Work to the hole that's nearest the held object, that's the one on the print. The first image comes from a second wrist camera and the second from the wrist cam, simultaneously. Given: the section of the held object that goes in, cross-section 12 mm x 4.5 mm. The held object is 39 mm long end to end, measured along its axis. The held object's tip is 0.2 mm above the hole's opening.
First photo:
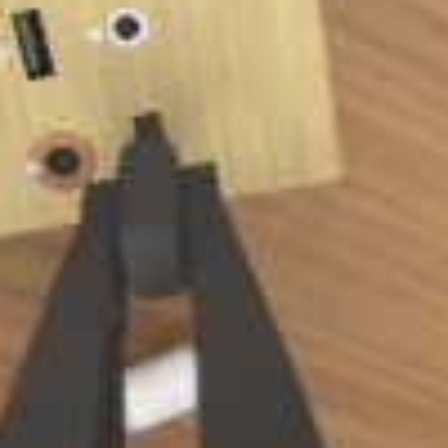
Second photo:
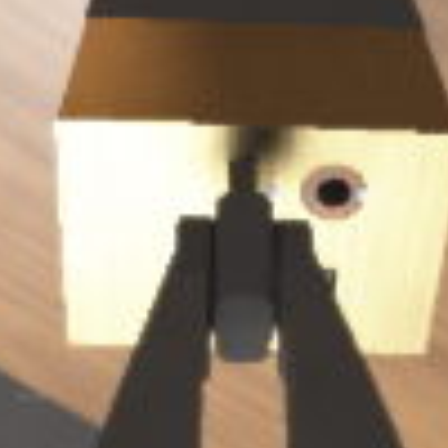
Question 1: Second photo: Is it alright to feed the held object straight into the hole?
Yes. It's lined up and straight, so guide it straight in.
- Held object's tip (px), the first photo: [152, 147]
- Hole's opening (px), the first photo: [152, 145]
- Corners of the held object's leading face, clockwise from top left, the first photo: [133, 118], [158, 114], [171, 175], [146, 179]
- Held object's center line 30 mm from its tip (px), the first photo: [152, 232]
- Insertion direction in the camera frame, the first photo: [0.02, -0.48, 0.88]
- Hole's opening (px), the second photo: [242, 189]
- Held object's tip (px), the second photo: [242, 189]
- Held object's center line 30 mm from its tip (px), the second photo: [243, 292]
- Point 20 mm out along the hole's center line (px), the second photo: [243, 255]
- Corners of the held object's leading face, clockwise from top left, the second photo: [230, 159], [256, 160], [253, 218], [228, 217]
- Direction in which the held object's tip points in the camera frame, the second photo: [0.01, -0.57, 0.82]
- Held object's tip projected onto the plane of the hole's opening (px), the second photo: [242, 188]
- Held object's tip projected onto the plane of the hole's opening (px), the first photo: [152, 146]
